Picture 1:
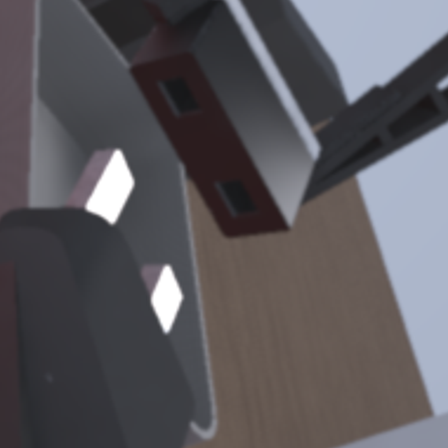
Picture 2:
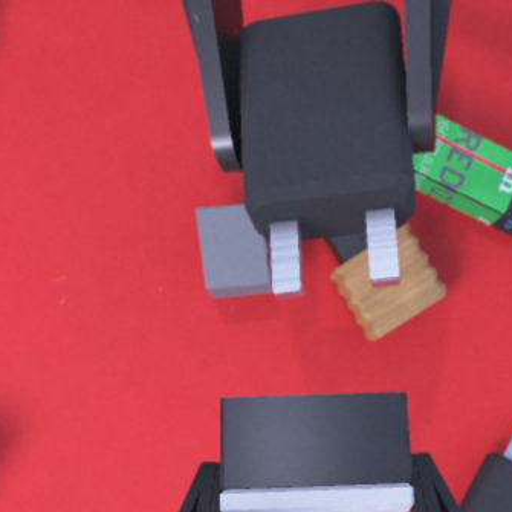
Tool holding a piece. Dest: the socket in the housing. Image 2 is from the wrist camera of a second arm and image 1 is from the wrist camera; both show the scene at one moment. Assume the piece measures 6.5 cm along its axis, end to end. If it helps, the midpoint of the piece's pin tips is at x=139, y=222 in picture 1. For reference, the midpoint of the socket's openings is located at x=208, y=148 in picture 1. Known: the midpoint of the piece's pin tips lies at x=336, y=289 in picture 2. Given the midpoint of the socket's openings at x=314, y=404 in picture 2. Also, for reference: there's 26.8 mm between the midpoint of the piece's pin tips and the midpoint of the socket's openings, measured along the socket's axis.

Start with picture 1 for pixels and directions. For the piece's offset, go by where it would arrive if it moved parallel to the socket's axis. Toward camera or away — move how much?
4 mm away from the camera.

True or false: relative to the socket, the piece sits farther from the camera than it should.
False

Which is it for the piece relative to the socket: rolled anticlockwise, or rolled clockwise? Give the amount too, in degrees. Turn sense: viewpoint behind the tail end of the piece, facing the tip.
9 deg clockwise

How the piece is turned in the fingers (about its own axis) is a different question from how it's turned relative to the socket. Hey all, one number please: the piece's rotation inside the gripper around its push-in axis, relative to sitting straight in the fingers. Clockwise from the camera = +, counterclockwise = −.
-6°

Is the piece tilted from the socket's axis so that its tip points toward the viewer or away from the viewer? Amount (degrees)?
1 deg away

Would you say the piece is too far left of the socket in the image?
Yes
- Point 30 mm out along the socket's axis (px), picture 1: x=150, y=266
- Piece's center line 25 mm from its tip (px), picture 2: x=330, y=189
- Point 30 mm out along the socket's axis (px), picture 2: x=310, y=277
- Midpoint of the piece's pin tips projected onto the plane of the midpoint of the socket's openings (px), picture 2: x=341, y=404
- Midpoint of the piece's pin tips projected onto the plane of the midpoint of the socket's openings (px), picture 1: x=193, y=121
